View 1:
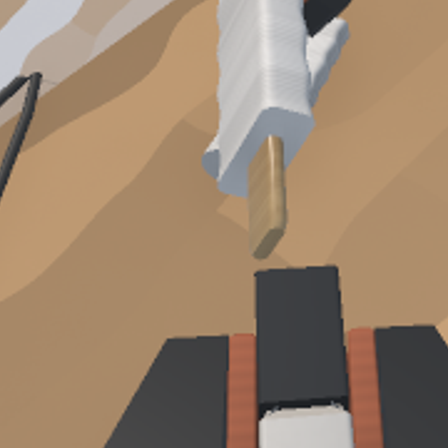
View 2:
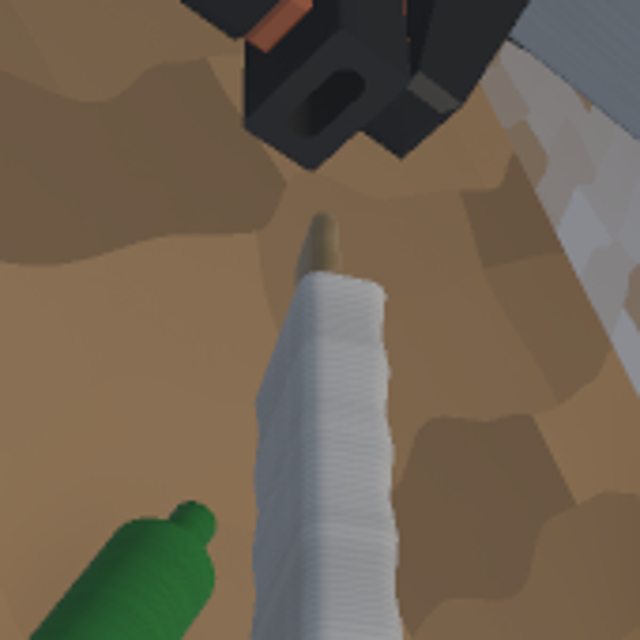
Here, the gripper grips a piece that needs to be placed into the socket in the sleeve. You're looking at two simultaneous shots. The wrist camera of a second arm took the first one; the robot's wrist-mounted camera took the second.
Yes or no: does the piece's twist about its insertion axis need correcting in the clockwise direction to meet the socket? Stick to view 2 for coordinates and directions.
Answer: Yes

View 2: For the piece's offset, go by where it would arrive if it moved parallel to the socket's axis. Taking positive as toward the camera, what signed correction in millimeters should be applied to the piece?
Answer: +4.7 mm

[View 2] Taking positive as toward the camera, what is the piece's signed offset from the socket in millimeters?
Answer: -4.7 mm

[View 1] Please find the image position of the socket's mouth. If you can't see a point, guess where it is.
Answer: (297, 305)

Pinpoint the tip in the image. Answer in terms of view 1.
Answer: (268, 244)

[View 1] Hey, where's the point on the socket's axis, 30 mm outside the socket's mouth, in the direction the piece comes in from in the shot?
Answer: (283, 66)

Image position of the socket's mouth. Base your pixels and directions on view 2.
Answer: (325, 103)

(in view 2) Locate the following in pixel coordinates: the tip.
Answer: (316, 239)

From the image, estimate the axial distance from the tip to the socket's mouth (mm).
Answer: 9.8 mm

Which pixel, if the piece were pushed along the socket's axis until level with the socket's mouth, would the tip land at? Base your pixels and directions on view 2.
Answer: (315, 153)

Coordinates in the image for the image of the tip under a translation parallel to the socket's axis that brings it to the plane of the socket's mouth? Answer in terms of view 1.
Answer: (272, 331)

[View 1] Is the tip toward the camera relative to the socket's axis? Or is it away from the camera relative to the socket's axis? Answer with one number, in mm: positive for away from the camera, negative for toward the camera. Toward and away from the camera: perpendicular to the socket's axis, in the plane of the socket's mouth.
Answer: 4.1

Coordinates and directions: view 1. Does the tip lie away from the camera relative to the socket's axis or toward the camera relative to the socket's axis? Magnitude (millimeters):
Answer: away, 4.1 mm
